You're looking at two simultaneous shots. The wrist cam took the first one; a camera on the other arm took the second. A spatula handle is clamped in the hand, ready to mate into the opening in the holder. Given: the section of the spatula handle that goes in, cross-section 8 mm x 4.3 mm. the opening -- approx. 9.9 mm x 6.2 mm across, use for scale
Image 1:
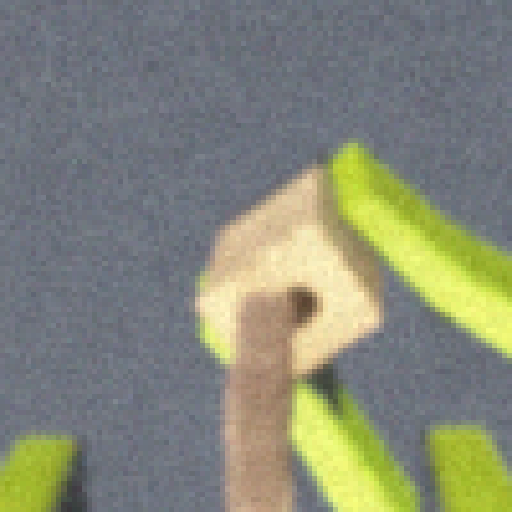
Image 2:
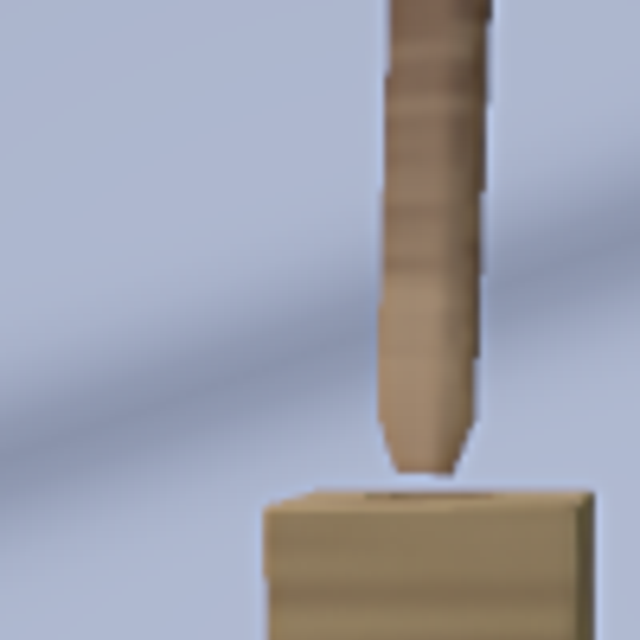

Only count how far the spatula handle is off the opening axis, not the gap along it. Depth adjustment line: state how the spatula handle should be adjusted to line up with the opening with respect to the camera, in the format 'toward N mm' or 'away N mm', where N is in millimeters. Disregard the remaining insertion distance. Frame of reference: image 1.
away 1.7 mm

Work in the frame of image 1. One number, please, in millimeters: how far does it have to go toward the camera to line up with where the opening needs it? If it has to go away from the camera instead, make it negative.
-1.7 mm

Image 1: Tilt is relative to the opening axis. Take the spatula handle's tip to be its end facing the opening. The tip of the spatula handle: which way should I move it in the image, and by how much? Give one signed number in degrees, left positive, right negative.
-2°

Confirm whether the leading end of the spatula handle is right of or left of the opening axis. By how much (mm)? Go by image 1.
left, 3.6 mm

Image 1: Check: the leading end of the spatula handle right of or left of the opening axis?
left

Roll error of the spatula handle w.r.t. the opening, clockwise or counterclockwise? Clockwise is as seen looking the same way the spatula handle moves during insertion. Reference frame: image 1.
clockwise

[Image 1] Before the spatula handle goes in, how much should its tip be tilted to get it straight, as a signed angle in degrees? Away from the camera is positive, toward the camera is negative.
-2°
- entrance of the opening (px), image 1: (289, 311)
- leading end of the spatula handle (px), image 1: (265, 299)
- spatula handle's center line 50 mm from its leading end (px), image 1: (260, 426)
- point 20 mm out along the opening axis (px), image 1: (282, 360)
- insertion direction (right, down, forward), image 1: [0.05, -0.37, 0.93]
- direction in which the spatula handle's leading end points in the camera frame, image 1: [0.00, -0.34, 0.94]
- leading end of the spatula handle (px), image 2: (423, 473)
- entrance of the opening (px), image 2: (434, 496)
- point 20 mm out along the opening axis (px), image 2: (428, 196)
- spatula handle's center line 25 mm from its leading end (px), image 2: (435, 104)
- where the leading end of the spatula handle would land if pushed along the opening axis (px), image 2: (424, 493)
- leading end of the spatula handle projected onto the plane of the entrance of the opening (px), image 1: (266, 296)

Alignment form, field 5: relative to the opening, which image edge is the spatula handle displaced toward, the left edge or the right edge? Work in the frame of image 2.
Left edge
